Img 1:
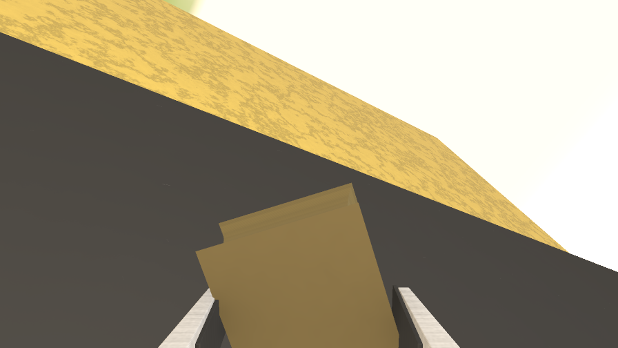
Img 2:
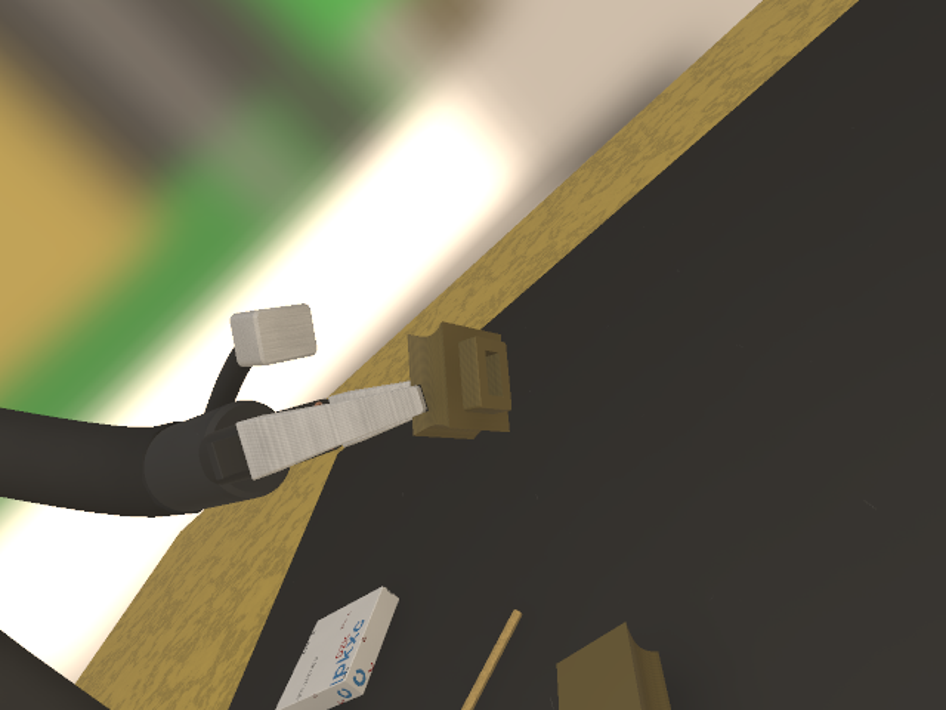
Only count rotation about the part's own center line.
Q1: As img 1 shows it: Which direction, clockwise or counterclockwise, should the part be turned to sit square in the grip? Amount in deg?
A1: clockwise, 18°
